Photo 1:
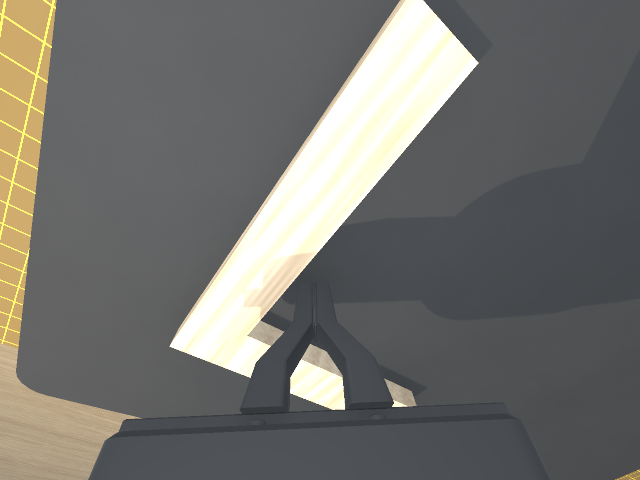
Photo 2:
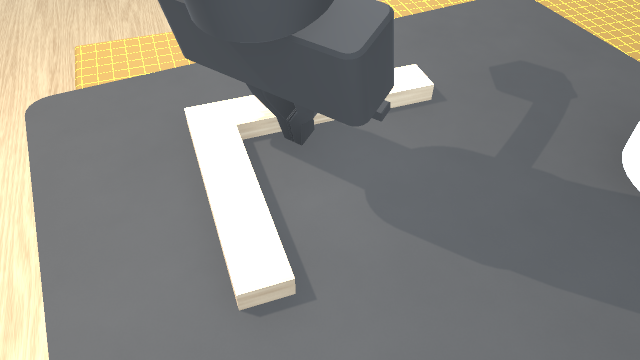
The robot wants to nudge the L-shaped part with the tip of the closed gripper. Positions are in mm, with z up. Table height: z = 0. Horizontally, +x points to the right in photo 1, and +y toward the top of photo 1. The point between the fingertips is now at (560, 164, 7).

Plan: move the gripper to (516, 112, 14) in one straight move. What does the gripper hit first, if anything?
The L-shaped part

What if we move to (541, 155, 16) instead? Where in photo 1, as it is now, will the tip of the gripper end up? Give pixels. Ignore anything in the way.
(271, 322)
